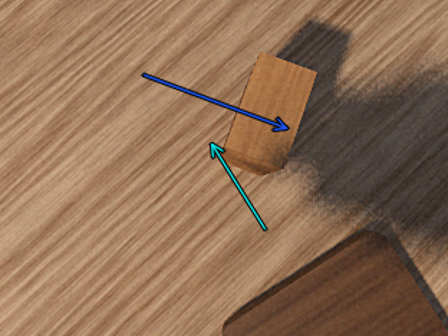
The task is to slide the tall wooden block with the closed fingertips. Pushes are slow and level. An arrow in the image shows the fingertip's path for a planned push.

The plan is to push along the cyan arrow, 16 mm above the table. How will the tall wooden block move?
It slides, and turns clockwise by about 30° (seen from above).
